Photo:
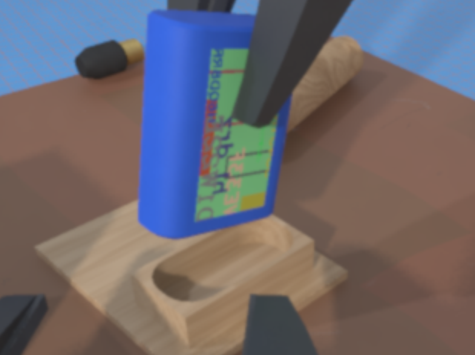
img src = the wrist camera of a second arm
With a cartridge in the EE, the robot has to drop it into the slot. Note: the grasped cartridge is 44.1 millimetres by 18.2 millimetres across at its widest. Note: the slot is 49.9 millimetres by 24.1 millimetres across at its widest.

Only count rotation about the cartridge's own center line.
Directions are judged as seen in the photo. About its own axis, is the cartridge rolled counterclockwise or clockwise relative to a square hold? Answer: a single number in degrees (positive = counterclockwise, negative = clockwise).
0
